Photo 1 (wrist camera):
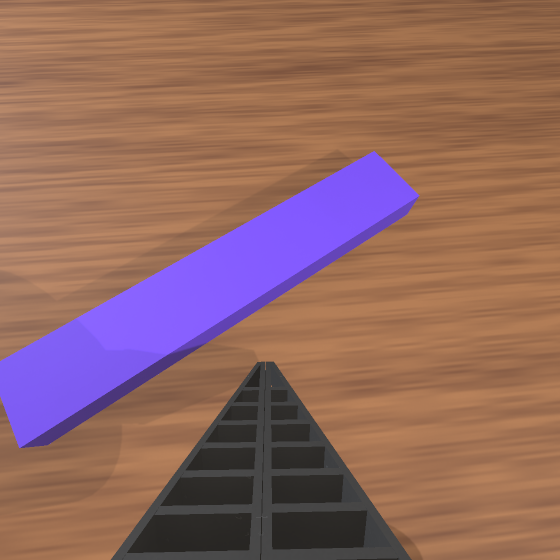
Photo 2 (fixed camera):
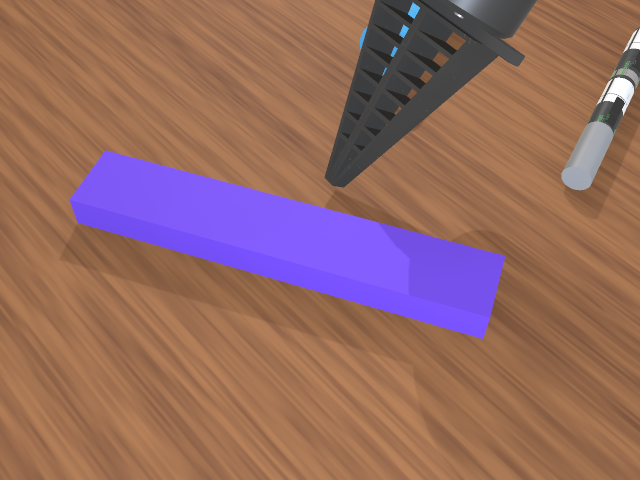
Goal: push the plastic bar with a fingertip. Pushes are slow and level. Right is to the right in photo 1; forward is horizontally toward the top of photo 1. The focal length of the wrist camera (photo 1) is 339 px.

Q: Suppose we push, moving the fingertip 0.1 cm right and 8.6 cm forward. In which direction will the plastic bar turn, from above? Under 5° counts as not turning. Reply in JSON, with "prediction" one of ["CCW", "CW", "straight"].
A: {"prediction": "CCW"}
